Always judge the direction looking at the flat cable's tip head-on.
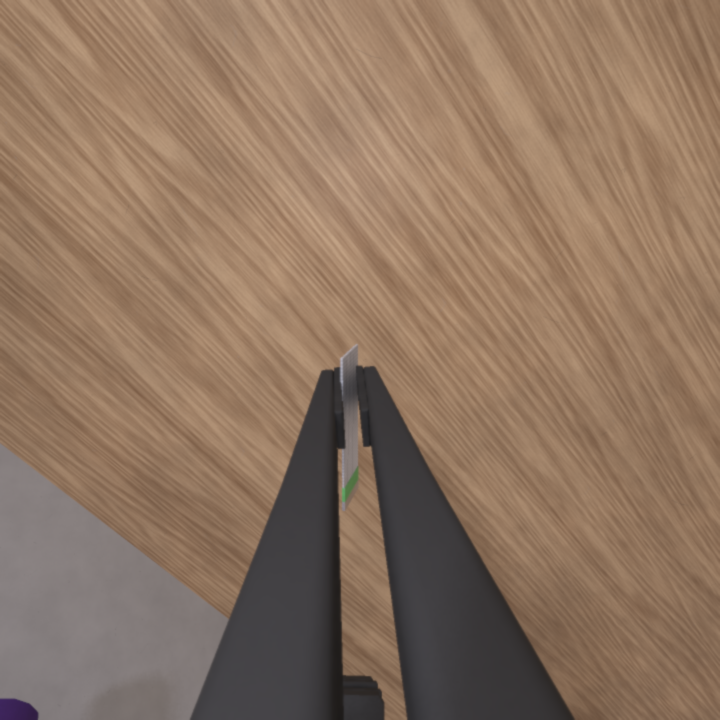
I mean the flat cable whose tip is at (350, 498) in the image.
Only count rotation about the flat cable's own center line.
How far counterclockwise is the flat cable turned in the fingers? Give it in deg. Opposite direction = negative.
+23
